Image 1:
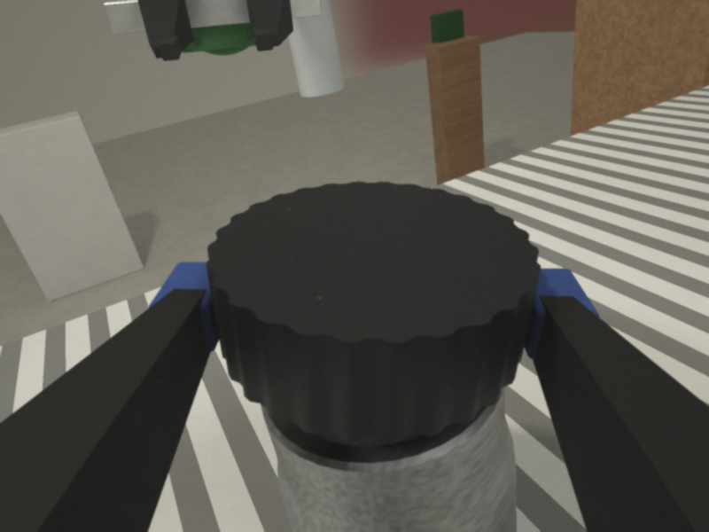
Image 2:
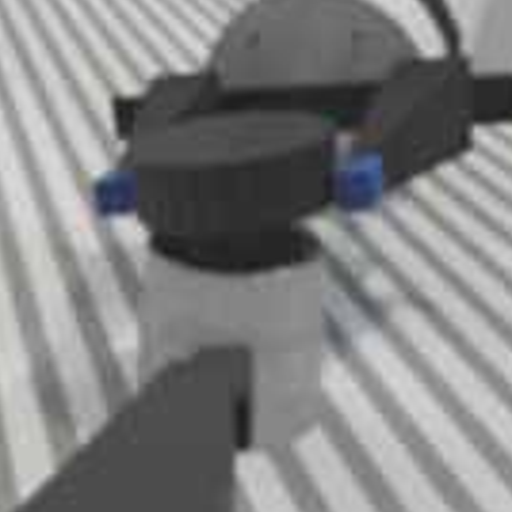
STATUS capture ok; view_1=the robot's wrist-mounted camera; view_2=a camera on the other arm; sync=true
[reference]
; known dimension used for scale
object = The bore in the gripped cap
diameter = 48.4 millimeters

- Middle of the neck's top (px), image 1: (378, 366)
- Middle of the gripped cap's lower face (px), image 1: (370, 324)
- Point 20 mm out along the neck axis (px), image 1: (362, 279)
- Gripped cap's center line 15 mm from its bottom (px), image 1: (371, 254)
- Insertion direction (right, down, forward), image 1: [0.16, 0.86, 0.48]
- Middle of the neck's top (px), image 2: (235, 240)
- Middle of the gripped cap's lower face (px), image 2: (236, 203)
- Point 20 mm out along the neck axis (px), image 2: (238, 167)
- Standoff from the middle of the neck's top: 10.2 mm
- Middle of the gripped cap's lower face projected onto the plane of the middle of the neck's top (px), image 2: (235, 239)
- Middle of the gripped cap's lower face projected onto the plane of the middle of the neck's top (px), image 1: (378, 366)
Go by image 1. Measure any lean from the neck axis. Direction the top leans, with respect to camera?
Toward the camera.
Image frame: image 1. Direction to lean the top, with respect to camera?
Away from the camera.
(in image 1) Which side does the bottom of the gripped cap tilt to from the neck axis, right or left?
Left
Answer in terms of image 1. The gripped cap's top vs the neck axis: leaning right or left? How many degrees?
Right, 9°
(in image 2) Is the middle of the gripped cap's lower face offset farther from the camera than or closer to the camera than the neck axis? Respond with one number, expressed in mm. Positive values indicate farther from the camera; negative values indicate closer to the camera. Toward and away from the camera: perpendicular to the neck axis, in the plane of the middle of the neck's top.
0.2
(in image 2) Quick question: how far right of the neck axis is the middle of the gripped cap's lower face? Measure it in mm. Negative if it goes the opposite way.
0.1
